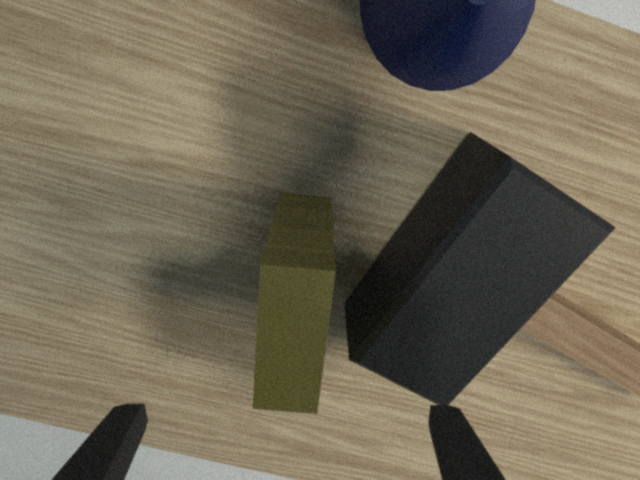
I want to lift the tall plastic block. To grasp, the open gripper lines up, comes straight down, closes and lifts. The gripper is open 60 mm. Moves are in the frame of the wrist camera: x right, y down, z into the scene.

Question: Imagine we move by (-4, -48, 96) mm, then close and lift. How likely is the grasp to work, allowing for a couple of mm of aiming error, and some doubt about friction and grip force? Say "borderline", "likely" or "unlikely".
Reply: unlikely

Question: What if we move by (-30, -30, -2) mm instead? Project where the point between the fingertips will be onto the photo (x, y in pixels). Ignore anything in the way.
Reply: (142, 273)

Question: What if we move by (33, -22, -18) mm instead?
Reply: (472, 323)

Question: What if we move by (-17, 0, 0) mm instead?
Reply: (209, 412)
